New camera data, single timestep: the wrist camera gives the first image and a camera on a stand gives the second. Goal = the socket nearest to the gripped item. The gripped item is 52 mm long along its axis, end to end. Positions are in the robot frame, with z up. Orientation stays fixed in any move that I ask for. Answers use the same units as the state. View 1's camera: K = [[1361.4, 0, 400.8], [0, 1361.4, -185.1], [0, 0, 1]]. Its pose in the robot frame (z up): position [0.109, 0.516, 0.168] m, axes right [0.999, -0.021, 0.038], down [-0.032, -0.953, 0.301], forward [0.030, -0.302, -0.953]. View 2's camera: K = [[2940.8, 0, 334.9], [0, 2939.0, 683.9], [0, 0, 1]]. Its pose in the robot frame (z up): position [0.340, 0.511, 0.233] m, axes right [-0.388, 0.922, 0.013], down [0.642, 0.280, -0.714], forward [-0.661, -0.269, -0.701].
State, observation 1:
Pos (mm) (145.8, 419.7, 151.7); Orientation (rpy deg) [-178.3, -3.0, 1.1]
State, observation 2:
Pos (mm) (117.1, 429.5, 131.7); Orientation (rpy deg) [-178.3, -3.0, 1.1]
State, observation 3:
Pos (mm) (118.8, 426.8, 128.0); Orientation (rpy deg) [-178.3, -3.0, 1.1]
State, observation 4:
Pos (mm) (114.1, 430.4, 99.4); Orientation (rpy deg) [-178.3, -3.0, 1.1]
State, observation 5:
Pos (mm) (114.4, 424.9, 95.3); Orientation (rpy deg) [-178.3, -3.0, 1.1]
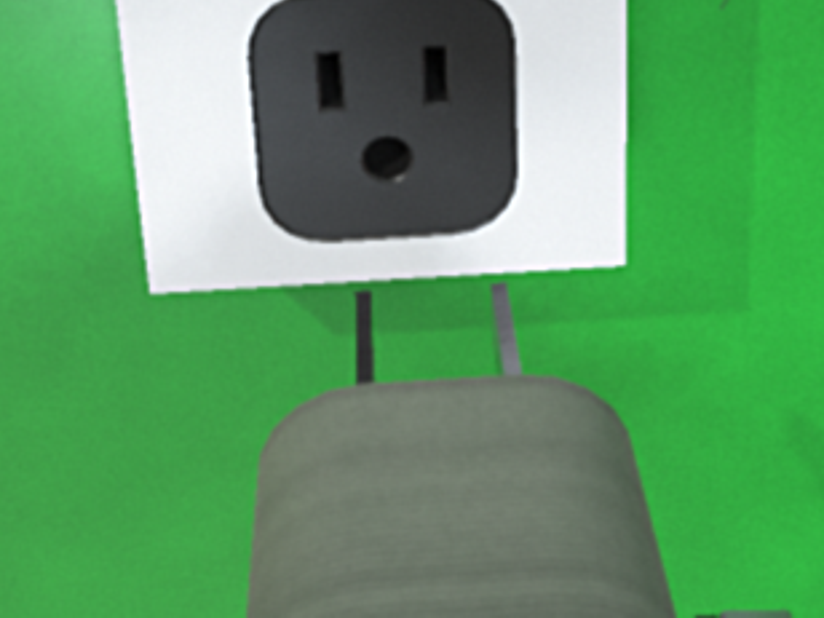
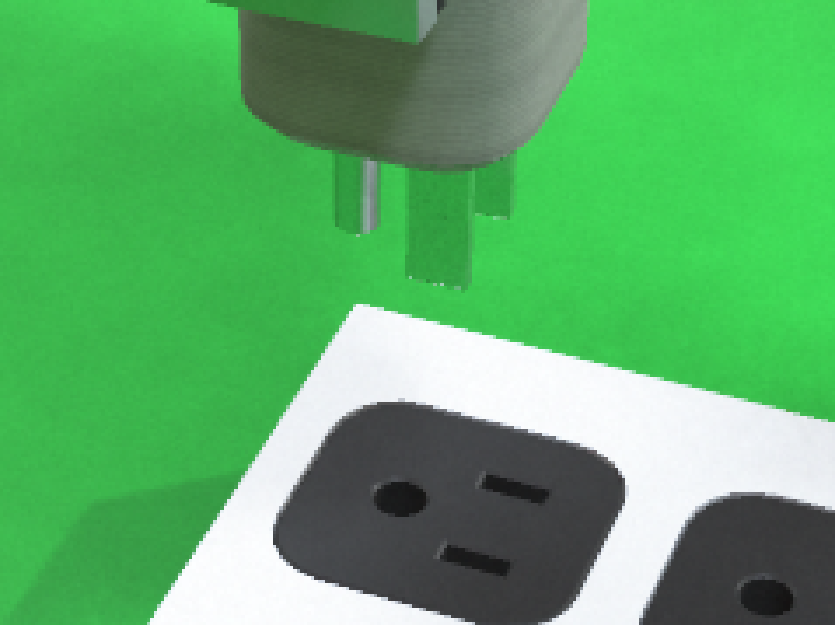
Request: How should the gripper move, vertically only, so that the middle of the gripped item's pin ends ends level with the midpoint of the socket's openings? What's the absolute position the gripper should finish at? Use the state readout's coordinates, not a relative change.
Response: (114.4, 424.9, 57.9)

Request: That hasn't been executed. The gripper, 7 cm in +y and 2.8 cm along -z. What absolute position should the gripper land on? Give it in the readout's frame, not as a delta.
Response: (114.4, 494.9, 67.3)

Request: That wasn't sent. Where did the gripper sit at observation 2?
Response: (117.1, 429.5, 131.7)
